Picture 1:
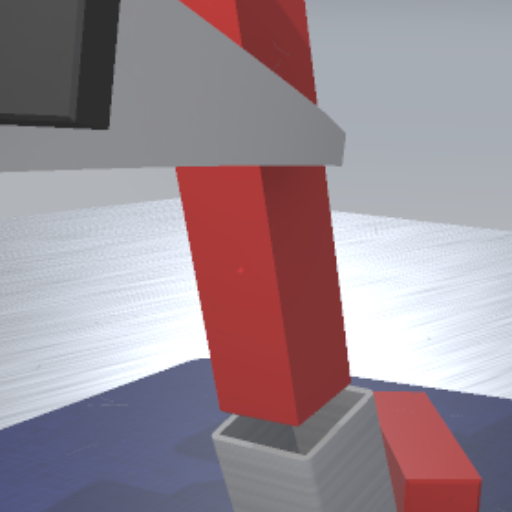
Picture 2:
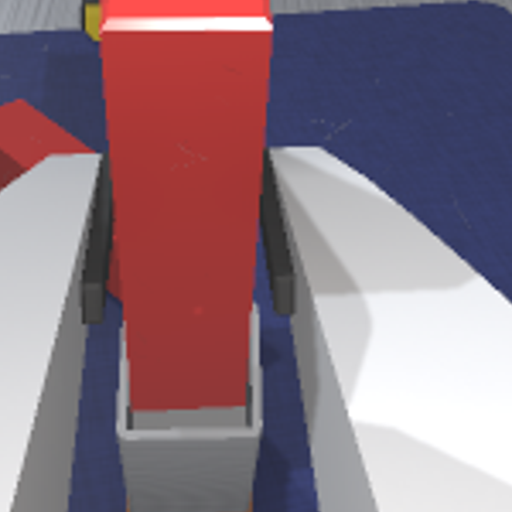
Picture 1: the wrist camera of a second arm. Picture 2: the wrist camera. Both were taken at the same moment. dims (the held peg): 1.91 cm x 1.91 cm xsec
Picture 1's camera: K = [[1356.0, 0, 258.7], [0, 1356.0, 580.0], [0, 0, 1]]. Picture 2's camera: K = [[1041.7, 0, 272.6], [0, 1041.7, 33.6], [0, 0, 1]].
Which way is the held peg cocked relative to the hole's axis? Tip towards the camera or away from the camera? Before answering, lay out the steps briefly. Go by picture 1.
If it were straight, the held peg would be seen about 58° from end-on
It's seen about 63° from end-on
Its tail end leans 63 - 58 = 5° away from the camera, so its tip points towards the camera
So: towards
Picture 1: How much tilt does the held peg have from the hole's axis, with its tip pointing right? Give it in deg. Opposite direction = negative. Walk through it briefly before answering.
Tip at (286, 400)
50 mm back along its center line: (248, 152)
If it were straight, that would be at (228, 167)
The difference has a component of 23.3 px right
At about 5.61 px/mm, that's 23.3 / 5.61 = 4.2 mm
Its tail end leans asin(4.2 / 50) = 5° that way, so its tip points left
So: -5
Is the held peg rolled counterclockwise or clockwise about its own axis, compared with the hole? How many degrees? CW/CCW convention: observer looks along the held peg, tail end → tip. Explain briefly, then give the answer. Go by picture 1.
Across its tip, its midline runs from (251, 393) to (322, 407)
Matched to the hole, that would run from (252, 393) to (321, 407)
So it's rolled about 2° counterclockwise
So: 2° counterclockwise
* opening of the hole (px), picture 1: (292, 414)
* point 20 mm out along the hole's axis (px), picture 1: (271, 328)
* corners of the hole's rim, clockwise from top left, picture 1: (218, 434), (280, 376), (365, 393), (305, 455)
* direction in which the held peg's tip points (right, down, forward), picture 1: [0.15, 0.82, 0.56]
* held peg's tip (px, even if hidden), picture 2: (187, 360)
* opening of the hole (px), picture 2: (190, 367)
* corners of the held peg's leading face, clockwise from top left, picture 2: (138, 319), (233, 315), (238, 404), (137, 409)
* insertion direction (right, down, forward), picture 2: [-0.06, 0.63, 0.77]
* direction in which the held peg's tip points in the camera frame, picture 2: [-0.05, 0.72, 0.69]
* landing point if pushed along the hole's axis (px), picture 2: (187, 367)
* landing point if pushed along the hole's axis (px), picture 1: (289, 413)
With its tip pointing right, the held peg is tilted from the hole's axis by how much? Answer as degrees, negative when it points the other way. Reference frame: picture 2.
0
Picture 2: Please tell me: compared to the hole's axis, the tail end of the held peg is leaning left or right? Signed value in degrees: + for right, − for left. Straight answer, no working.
0
